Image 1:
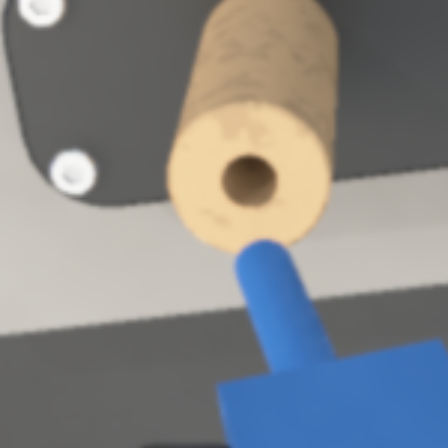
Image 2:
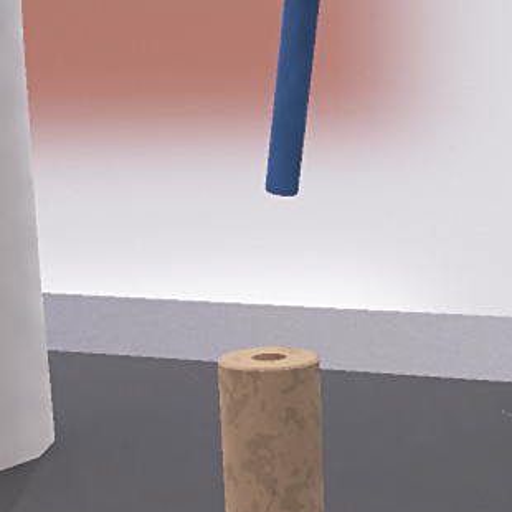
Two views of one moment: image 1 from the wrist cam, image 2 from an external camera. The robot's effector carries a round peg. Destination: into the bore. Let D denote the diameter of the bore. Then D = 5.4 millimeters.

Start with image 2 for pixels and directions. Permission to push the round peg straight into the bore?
Not yet. Tilt the round peg's rear end 8 deg left and 8 deg to the far side, pivoting on its tip. Move the round peg 2.8 mm left and 0.6 mm to the far side. Then slide it straight in.
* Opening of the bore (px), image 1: (249, 181)
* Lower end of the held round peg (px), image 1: (263, 265)
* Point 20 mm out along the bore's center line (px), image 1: (237, 263)
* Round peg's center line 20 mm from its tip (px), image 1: (305, 367)
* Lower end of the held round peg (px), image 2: (281, 192)
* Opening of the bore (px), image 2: (268, 357)
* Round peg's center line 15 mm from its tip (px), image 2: (292, 86)
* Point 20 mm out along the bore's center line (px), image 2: (263, 222)
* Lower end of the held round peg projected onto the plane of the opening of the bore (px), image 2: (287, 357)
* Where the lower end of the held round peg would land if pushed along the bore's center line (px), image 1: (275, 165)
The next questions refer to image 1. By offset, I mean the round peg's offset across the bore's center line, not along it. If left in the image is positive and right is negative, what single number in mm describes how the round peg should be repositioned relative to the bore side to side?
+2.2 mm
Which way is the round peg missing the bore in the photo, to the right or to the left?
It's missing it to the right.
